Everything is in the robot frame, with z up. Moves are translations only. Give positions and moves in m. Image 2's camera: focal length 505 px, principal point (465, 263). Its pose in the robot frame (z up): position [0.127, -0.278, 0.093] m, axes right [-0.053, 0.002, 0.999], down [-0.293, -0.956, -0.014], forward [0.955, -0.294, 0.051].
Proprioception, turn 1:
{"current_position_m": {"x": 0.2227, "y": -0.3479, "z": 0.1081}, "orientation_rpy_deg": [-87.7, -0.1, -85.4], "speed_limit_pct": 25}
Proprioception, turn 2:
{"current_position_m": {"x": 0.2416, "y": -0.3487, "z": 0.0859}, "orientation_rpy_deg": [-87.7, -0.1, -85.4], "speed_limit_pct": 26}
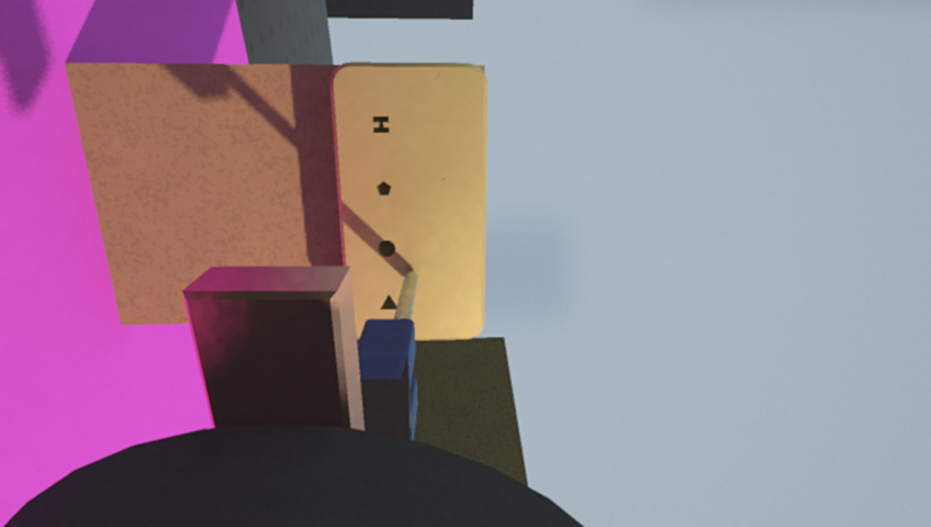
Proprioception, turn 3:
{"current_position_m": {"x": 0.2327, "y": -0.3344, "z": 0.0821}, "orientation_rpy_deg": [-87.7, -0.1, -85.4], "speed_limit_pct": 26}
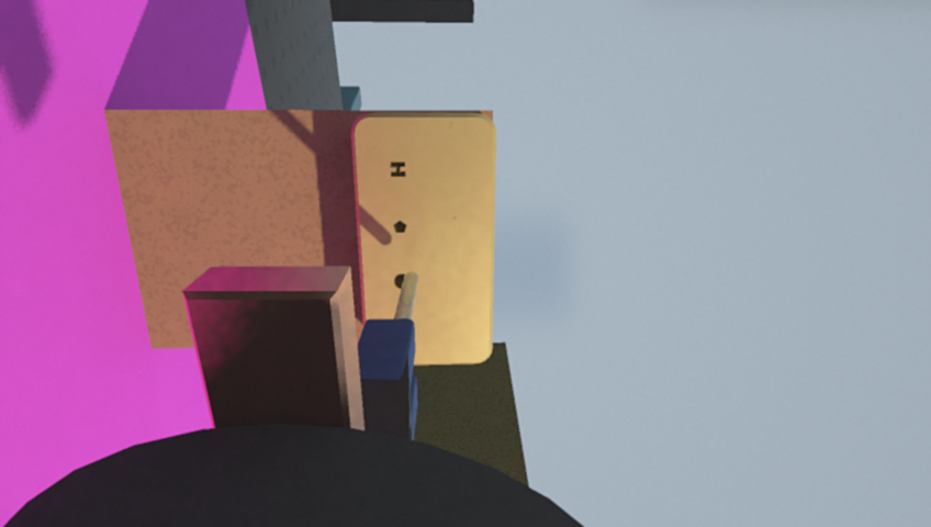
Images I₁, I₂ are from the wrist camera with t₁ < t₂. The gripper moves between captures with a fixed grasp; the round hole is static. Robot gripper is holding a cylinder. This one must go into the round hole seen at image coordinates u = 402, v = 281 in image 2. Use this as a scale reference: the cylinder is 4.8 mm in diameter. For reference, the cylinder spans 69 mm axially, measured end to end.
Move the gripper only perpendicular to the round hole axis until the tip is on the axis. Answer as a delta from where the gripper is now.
{"x": 0.0000, "y": -0.0048, "z": -0.0039}

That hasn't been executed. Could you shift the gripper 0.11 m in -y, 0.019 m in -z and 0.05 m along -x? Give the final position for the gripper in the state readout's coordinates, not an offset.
{"x": 0.1827, "y": -0.4444, "z": 0.0631}
